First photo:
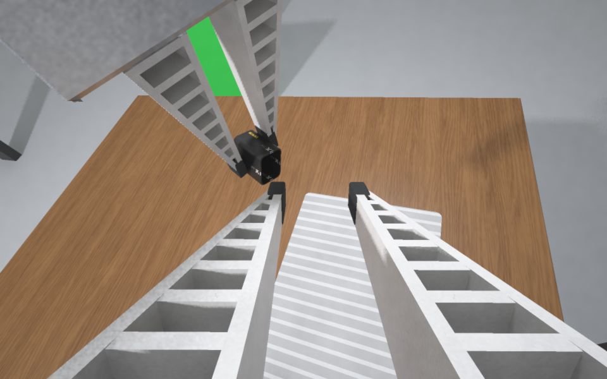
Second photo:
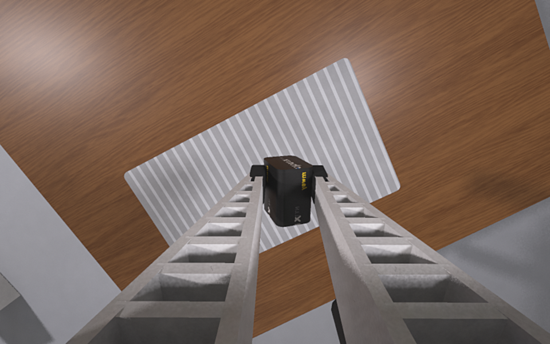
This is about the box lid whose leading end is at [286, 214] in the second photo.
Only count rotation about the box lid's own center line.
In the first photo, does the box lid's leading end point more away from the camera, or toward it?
toward
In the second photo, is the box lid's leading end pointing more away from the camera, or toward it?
away
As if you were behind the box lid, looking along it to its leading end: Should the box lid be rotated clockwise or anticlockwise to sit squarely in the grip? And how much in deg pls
clockwise, 19.5°
